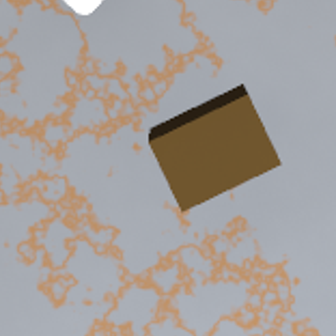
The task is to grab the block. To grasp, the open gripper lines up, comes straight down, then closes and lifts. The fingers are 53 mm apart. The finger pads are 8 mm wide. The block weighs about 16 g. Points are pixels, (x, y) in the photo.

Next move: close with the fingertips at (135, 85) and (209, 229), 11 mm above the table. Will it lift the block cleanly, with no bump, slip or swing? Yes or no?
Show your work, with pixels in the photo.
Way in: clear.
The fingers overlap it by 9 mm from their tips.
Width at the pads: 24 mm
Once gripped, the pads press on it head-on.
Weight: about 16 g
Center of mass: (213, 145), 15 mm horizontally from the middle of where it's gripped
The pads can hold that.
Answer: Yes
